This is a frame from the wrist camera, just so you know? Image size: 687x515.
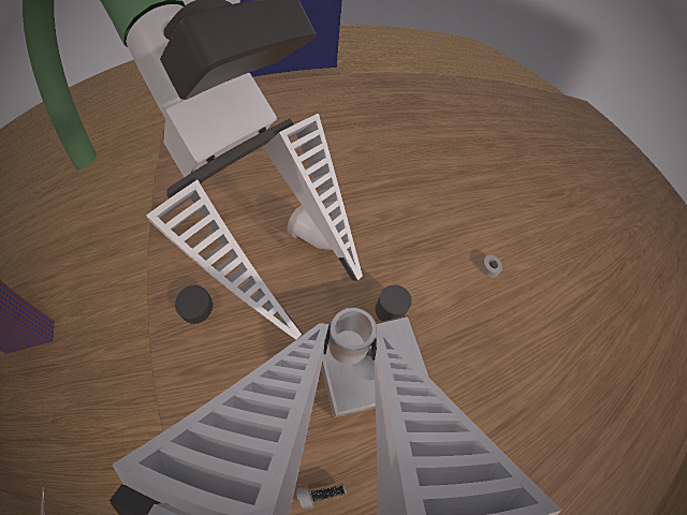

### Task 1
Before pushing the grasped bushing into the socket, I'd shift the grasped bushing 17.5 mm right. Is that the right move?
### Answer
Yes. It's already straight, so go ahead.
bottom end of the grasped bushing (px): (348, 345)
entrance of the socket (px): (369, 363)
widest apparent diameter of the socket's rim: 34 px
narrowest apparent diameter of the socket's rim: 32 px
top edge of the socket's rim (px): (368, 347)
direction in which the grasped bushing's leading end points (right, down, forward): [-0.08, 0.56, 0.83]
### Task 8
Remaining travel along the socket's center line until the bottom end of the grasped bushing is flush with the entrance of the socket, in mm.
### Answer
Hard to tell from this far: about 35 to 56 mm. A closer look would help.
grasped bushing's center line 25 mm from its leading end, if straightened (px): (353, 329)
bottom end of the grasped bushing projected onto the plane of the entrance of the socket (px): (342, 363)
